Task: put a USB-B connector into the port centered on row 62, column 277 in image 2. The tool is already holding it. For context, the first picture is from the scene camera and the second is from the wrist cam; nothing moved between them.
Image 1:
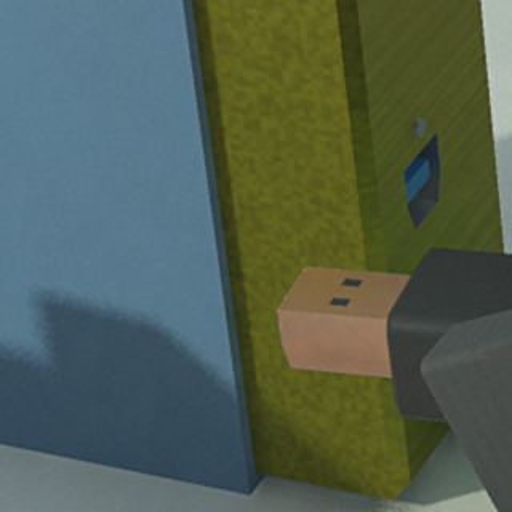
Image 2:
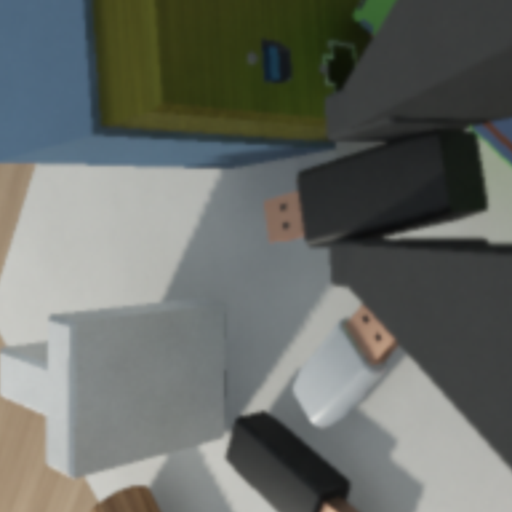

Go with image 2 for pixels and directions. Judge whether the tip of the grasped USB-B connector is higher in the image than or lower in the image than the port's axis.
lower

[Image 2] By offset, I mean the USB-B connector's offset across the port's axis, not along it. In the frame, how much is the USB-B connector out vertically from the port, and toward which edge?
31 mm, toward the bottom edge

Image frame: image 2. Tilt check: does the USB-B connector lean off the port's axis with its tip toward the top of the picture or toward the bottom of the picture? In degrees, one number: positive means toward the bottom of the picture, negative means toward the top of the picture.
6

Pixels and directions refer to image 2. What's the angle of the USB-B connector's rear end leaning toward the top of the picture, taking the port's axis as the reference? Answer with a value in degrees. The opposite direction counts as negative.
6

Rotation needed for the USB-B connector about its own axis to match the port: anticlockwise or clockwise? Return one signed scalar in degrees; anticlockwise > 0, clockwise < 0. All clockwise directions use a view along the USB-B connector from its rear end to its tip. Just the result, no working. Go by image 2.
1

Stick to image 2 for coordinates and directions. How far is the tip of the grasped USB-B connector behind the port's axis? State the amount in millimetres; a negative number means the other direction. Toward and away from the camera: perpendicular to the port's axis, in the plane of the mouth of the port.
-9
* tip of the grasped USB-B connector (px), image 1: [294, 319]
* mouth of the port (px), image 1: [423, 183]
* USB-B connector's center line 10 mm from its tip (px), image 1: [392, 329]
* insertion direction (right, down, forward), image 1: [-0.87, -0.10, 0.48]
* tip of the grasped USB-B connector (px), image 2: [279, 221]
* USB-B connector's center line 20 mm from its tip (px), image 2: [351, 201]
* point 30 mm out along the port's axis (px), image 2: [391, 27]
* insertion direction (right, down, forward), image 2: [-0.74, 0.07, 0.66]
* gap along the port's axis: 1 mm
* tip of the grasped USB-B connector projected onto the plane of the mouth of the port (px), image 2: [277, 221]
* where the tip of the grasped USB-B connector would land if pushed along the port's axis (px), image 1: [288, 318]

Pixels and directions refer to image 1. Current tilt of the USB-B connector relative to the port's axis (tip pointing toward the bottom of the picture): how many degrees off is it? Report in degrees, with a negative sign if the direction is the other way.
4

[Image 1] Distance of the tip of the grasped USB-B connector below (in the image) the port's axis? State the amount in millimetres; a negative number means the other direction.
15

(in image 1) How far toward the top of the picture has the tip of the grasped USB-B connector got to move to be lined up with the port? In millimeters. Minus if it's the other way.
15
